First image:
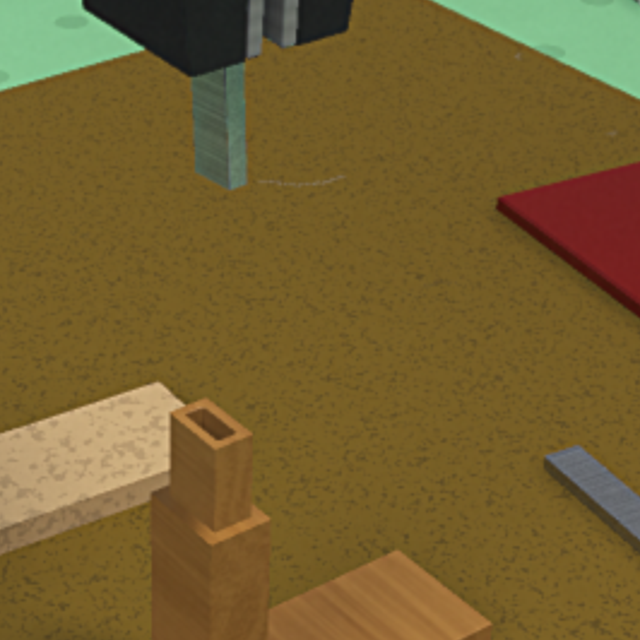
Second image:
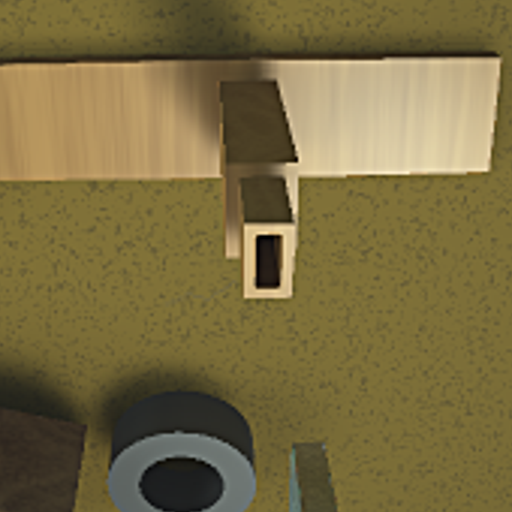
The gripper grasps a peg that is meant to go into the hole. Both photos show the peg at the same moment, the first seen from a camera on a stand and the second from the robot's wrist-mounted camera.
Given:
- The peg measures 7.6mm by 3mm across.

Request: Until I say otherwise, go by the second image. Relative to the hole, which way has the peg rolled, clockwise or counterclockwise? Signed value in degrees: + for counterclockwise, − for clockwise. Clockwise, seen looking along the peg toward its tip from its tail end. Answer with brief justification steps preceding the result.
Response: Across its tip, its midline runs from (290, 474) to (322, 473)
Matched to the hole, that would run from (290, 474) to (322, 473)
So it's rolled about 0°
So: 0
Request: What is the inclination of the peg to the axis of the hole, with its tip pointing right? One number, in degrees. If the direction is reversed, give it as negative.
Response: -1
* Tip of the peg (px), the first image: (221, 177)
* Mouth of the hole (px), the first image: (210, 423)
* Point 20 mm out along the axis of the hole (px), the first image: (211, 299)
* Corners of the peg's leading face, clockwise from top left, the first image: (194, 171), (213, 165), (248, 183), (229, 190)
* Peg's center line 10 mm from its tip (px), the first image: (218, 104)
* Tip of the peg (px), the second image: (306, 473)
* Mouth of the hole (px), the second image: (268, 262)
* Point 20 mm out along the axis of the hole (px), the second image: (281, 354)
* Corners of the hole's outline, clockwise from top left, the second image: (256, 235), (282, 234), (280, 287), (255, 288)
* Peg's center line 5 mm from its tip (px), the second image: (311, 509)
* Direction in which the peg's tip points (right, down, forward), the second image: [0.02, -0.29, 0.96]
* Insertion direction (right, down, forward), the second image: [0.02, -0.36, 0.93]
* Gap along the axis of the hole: 38.2 mm
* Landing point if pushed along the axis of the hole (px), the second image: (275, 265)
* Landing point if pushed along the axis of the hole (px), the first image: (218, 422)
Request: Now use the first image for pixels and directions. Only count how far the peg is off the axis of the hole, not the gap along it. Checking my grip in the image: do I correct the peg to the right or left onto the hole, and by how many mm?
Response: Left, 1.1 mm
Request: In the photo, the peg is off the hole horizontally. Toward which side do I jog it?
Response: The left side
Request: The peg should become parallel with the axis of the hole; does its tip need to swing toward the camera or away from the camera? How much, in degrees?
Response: Away, 3 degrees
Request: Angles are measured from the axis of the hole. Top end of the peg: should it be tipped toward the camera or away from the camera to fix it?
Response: toward
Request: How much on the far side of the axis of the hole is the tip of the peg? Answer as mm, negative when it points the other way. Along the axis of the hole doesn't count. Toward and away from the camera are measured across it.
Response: 0.1
